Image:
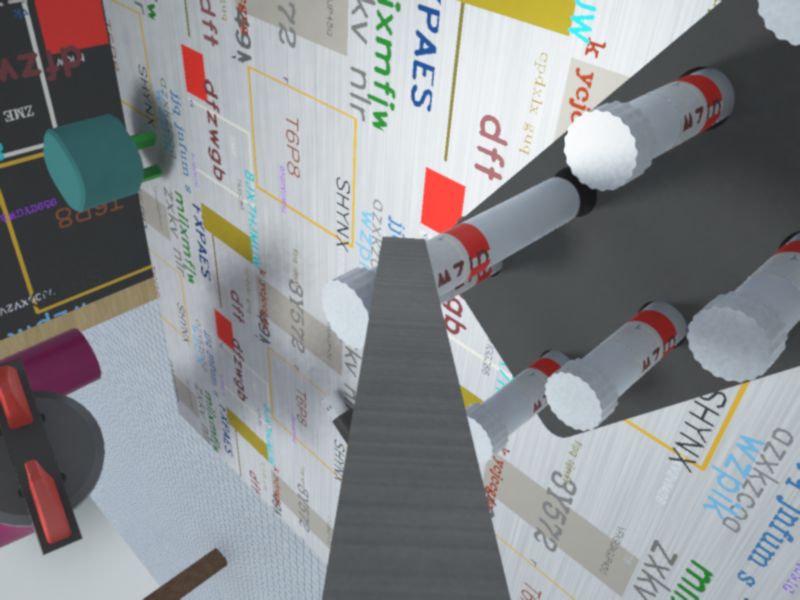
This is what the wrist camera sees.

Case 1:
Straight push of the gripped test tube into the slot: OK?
Yes. It's lined up and straight, so slide it straight in.
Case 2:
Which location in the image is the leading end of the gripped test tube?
[561, 198]
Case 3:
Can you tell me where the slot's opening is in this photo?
[573, 192]
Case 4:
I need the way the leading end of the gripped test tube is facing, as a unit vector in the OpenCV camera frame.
[0.71, -0.39, 0.59]
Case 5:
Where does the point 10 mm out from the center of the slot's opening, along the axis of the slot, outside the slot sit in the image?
[549, 205]
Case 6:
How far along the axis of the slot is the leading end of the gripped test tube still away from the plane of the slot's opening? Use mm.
5.6 mm
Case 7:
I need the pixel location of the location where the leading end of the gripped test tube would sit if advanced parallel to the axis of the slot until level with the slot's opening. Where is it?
[575, 191]
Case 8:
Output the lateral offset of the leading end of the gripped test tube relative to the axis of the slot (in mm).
0.4
